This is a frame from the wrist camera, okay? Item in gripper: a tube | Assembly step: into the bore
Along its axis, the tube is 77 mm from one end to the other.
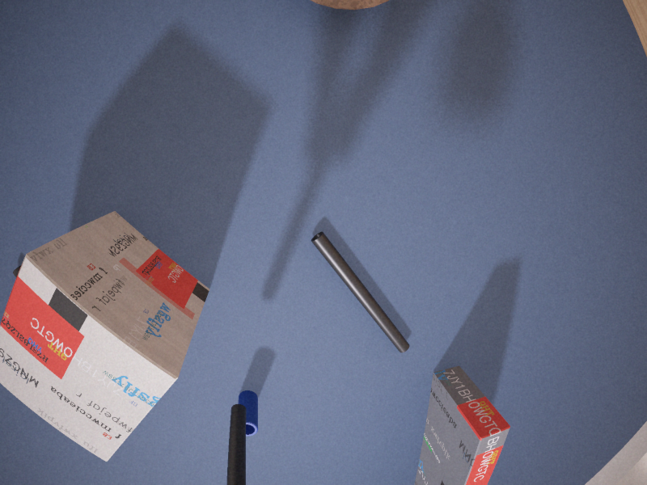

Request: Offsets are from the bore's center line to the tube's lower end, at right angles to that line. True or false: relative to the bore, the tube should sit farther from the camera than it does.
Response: True

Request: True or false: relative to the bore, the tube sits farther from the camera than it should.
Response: False

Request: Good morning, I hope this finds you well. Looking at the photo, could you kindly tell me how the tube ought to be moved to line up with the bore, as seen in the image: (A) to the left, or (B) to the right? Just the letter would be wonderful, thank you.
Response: B

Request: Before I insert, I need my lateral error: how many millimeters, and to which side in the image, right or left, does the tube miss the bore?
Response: 4 mm, left

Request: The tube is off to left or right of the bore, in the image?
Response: Left
